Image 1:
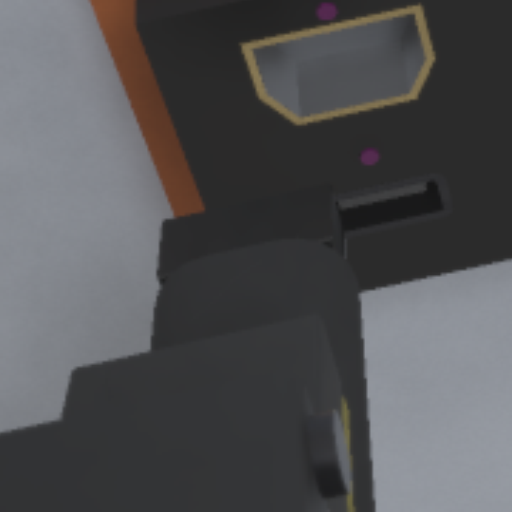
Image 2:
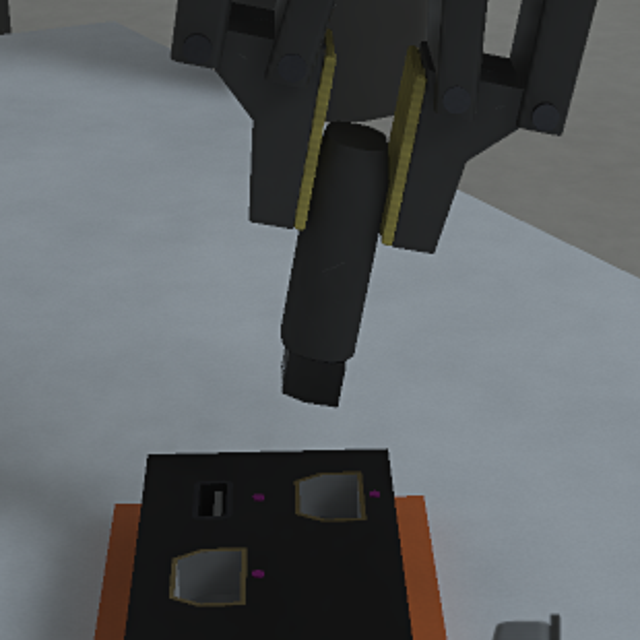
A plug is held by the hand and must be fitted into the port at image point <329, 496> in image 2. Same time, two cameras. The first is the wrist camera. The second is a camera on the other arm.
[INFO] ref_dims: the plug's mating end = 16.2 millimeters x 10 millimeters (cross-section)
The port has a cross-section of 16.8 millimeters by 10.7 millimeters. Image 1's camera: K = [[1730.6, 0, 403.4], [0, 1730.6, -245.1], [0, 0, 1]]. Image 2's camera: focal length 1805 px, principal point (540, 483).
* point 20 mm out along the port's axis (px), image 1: (359, 216)
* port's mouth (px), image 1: (344, 68)

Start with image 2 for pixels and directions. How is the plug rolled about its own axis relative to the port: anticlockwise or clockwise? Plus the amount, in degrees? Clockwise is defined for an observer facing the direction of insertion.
0°

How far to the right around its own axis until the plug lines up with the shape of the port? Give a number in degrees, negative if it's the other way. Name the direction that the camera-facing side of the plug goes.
0

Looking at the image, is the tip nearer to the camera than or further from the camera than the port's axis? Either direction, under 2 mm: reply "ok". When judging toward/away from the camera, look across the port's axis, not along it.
further

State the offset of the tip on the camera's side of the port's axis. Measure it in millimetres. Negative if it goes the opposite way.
-10.2
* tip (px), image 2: (308, 384)
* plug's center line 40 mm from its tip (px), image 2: (349, 176)
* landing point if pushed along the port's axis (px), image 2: (310, 470)
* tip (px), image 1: (259, 243)
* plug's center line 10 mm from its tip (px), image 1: (258, 312)
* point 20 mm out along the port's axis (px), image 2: (327, 396)
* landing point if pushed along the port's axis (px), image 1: (253, 112)

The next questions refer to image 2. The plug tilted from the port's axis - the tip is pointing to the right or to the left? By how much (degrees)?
left, 11°

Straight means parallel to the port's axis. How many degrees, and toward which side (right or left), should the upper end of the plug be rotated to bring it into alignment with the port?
11° to the left

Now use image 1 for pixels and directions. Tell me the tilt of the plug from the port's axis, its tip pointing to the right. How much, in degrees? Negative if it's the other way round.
2
